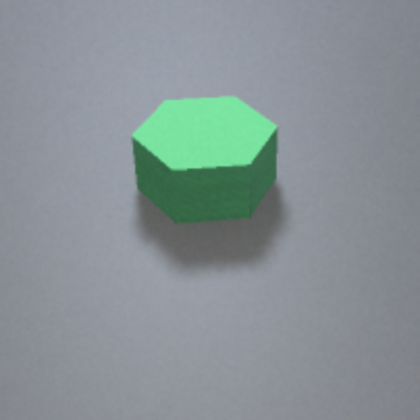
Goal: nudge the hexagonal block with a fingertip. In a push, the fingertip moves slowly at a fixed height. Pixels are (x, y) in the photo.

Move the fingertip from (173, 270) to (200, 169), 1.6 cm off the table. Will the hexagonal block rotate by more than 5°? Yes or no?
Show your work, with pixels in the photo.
In the photo, it goes mostly up.
The center of mass is at (206, 157). Projected to the push's height, it's at (206, 148).
The push's line passes through the center of mass.
Pushing up, through the center of mass, slides it with almost no turn.
Answer: No
